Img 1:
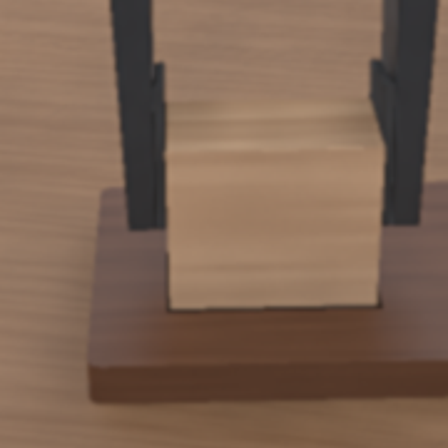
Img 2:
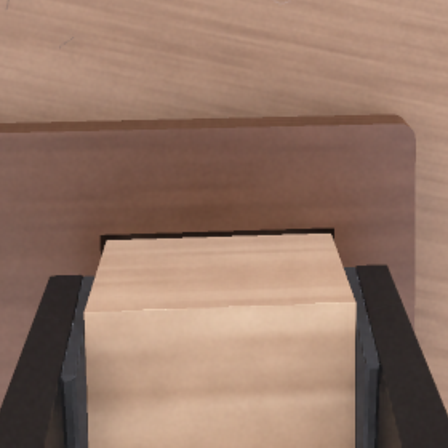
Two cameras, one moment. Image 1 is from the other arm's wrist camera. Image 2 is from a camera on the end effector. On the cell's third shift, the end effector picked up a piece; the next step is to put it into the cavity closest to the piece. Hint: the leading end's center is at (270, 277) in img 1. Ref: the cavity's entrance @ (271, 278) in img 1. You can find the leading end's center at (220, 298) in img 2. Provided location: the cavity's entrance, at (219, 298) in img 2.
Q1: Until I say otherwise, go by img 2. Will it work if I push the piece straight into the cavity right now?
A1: Yes. It's lined up and straight, so guide it straight in.
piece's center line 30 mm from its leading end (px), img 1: (271, 132)
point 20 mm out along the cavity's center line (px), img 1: (272, 183)
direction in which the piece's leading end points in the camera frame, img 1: [0.01, 0.86, 0.51]
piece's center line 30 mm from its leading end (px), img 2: (222, 377)
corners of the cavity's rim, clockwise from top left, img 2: (99, 234), (334, 227), (334, 359), (103, 369)
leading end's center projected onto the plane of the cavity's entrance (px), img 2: (220, 298)
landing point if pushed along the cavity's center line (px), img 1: (270, 278)
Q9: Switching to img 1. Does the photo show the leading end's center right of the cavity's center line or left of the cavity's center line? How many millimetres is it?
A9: left, 0.3 mm
